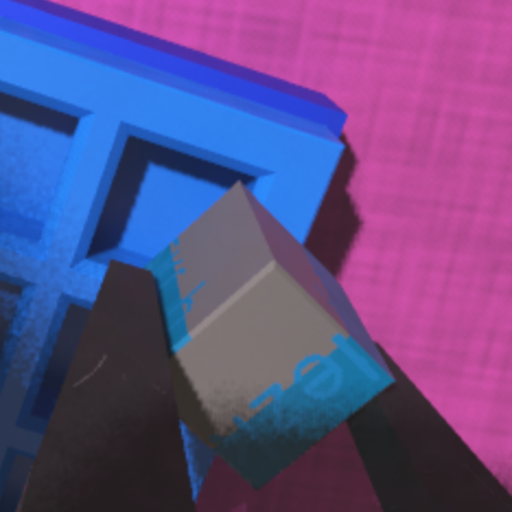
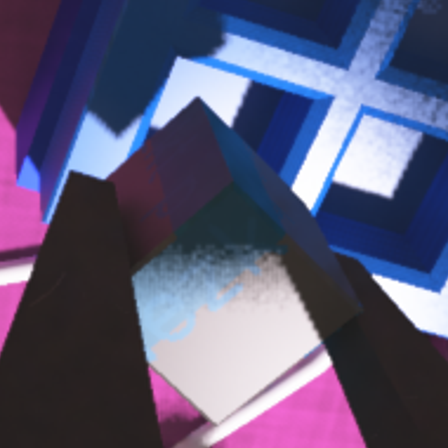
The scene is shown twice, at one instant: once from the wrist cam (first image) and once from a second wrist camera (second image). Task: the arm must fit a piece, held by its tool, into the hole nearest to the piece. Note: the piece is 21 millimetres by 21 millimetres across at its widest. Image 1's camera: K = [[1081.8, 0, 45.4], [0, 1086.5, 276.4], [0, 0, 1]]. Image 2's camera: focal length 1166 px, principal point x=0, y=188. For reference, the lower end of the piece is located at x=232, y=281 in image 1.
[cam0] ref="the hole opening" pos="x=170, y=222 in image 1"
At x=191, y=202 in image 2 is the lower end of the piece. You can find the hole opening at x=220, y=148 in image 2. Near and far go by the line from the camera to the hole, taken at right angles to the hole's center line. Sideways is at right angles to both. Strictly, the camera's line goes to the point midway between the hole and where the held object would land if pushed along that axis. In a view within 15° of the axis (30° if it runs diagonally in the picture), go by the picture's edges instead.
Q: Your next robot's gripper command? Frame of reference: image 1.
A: Swing the piece's back end 4° to the near side, pivoting on its leading end. Turn it 27° counterclockwise, as seen from its back end. Move the piece 7.0 mm left and 4.1 mm to the near side. Then push it straight in.
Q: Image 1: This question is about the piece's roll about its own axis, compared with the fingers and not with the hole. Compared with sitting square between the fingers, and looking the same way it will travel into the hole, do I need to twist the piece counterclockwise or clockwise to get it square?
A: counterclockwise
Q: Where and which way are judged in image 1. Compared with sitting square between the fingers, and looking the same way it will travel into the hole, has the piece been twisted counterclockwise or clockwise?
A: clockwise
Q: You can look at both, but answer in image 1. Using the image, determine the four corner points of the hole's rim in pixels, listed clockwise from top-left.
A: x=128, y=136, x=259, y=180, x=210, y=304, x=84, y=262
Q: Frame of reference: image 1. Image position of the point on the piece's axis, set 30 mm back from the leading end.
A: x=265, y=380
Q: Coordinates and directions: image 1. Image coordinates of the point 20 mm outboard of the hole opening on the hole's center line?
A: x=176, y=260
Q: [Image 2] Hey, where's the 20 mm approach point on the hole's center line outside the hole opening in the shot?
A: x=246, y=208
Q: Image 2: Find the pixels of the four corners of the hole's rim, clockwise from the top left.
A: x=179, y=61, x=317, y=104, x=259, y=229, x=126, y=191
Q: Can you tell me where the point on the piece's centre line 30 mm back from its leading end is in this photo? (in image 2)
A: x=224, y=310
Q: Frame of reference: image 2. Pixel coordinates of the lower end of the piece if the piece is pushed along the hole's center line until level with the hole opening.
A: x=169, y=134
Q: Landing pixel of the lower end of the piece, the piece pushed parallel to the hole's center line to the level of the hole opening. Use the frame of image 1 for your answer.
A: x=219, y=236
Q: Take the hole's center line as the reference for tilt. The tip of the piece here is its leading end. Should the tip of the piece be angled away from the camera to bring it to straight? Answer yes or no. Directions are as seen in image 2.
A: no
